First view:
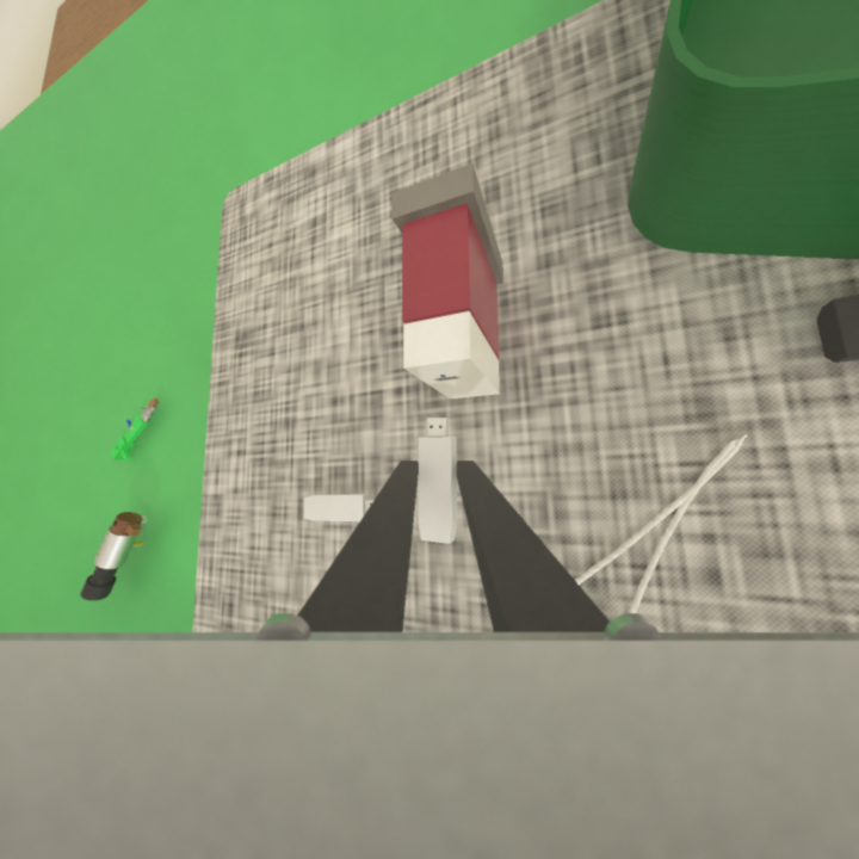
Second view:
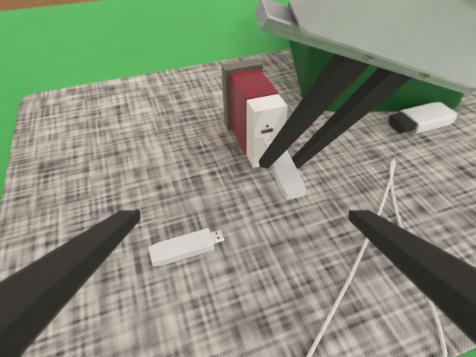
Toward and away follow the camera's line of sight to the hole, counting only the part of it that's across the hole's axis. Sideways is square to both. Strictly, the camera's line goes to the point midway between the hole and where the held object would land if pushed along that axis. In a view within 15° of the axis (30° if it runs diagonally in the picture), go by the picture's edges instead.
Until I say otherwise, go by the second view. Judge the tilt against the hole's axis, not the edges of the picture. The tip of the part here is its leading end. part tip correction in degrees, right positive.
-5
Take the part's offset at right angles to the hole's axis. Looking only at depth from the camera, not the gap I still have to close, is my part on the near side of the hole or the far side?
It's on the near side.
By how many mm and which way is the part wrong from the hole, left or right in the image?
1.9 mm left
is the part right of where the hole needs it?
no
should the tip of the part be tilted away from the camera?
yes
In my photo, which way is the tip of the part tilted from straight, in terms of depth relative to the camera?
Toward the camera
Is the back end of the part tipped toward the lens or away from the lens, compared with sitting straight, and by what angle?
Away from the lens, 4°
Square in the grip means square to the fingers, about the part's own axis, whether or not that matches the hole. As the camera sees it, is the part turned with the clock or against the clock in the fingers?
against
